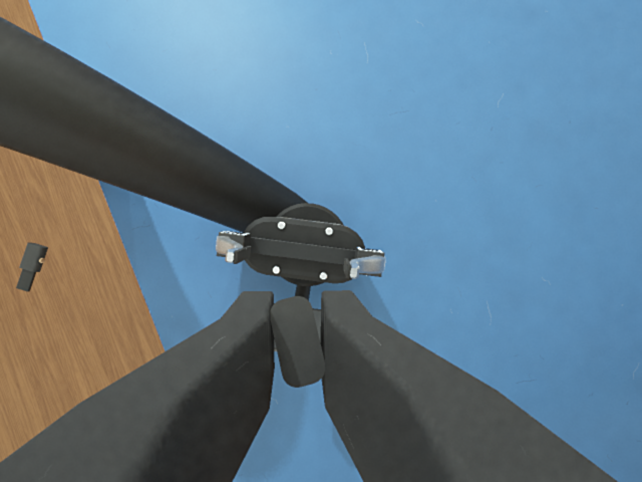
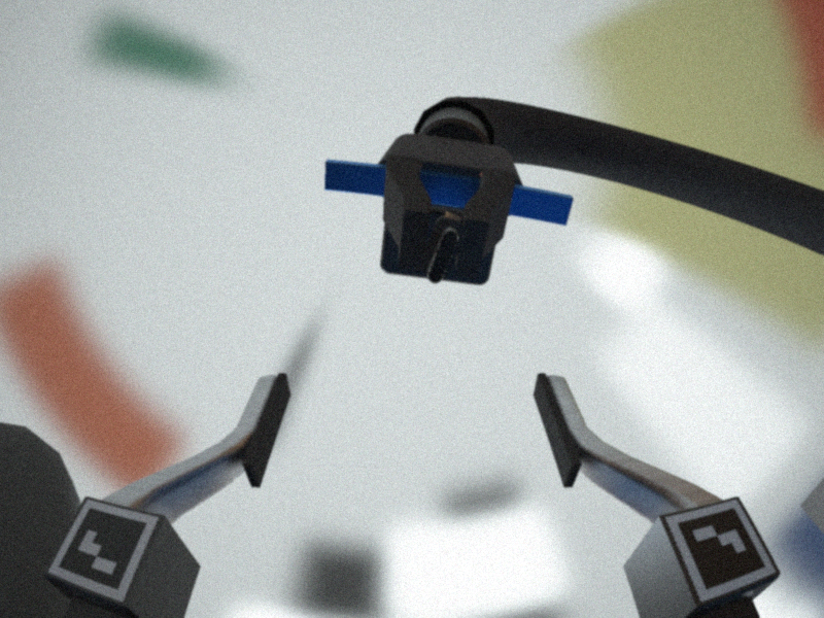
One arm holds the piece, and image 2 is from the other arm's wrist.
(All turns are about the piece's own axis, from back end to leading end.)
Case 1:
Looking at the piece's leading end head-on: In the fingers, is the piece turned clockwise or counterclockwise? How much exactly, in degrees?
13° clockwise
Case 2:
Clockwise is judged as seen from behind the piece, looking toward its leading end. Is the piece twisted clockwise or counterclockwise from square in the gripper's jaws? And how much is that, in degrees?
13° counterclockwise
